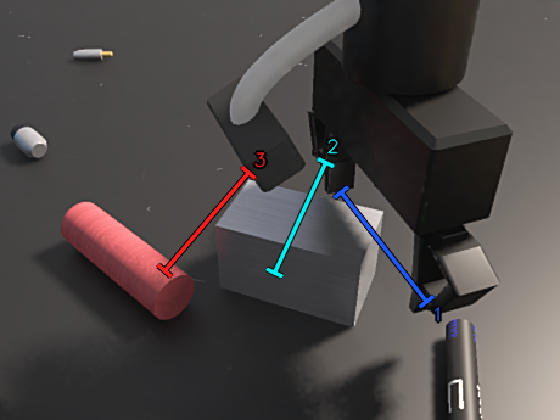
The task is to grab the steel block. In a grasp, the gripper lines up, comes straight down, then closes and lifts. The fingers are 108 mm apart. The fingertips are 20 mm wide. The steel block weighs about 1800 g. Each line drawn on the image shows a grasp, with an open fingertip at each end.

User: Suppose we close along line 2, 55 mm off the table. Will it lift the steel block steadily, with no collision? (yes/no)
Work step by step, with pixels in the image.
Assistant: Open fingertips: (274, 272) and (325, 162)
Way in: clear.
Between the pads: nothing. They close 4 mm short of it.
Answer: no
